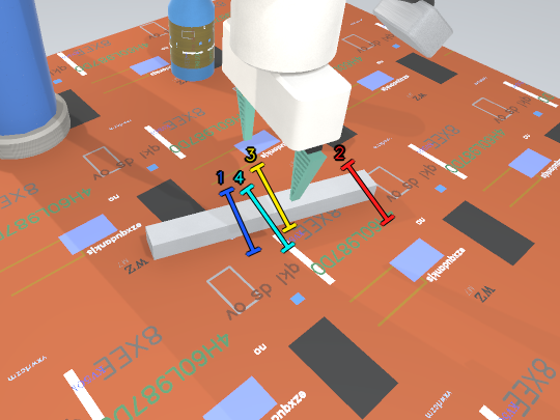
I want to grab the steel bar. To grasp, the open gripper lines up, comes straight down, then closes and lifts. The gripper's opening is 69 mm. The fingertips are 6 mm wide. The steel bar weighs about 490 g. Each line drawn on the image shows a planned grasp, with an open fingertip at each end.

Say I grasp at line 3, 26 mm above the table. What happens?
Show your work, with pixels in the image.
Open fingertips: (257, 167) and (289, 227)
Way in: clear.
Between the pads: nothing. They close 10 mm short of it.
Answer: The fingers miss it, and close on air.
